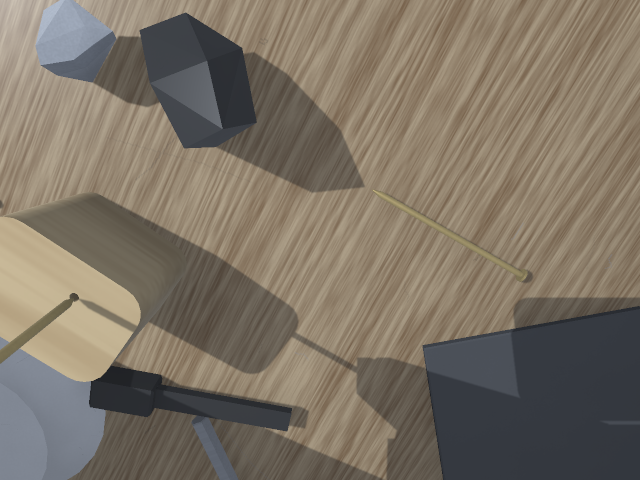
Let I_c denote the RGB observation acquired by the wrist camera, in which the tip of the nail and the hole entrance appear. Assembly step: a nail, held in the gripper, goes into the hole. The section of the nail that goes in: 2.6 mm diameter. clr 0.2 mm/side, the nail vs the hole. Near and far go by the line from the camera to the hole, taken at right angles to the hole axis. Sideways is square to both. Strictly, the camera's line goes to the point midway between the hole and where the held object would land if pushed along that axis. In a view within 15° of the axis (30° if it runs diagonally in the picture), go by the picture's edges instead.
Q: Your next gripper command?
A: It's lined up and straight, so slide it straight in.
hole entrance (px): (74, 297)
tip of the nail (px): (73, 298)
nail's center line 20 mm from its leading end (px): (35, 328)
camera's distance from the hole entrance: 16.1 cm
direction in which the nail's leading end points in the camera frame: [-0.01, -0.27, 0.96]
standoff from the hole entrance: 1.1 mm
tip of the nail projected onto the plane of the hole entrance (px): (75, 297)
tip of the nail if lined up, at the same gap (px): (72, 298)
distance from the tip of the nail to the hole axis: 0.4 mm
